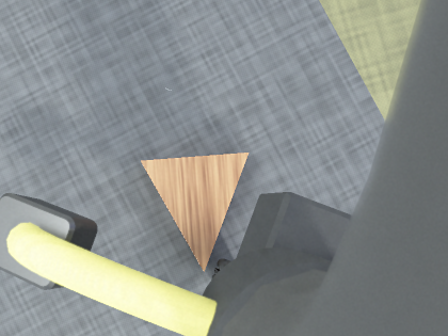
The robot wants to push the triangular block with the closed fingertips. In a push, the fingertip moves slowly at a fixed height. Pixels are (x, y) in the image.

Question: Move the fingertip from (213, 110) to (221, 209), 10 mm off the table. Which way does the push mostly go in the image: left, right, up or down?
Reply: down

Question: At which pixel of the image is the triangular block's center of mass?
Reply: (196, 195)

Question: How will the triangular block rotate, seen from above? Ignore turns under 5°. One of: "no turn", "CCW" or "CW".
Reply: CW
